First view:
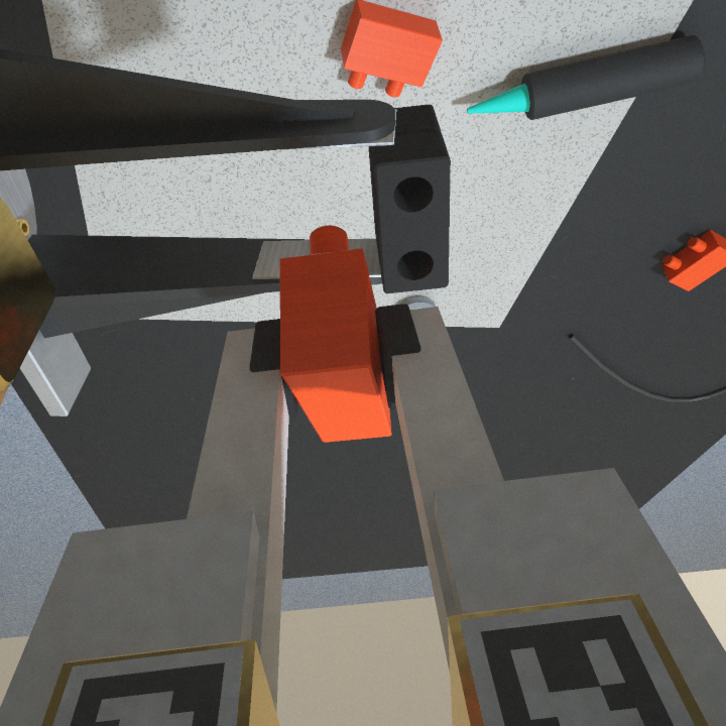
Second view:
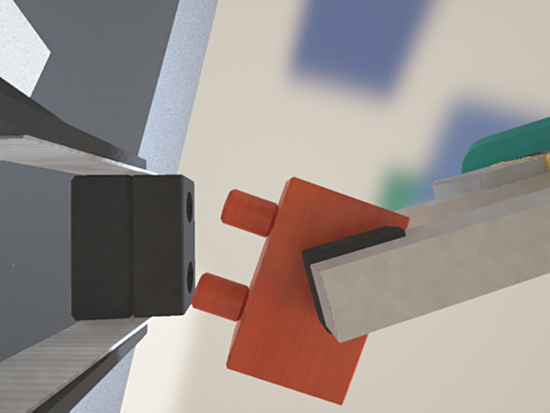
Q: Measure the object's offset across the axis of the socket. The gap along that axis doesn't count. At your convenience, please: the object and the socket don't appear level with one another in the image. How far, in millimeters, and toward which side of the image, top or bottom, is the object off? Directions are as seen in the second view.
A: Toward the bottom, 1.2 mm
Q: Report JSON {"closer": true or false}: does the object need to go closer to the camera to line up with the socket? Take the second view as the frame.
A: {"closer": false}
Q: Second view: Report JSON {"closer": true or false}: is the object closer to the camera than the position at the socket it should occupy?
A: {"closer": true}
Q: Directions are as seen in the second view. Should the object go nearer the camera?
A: No
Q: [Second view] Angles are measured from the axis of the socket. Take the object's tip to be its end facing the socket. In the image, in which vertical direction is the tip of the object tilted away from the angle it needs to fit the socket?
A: Up
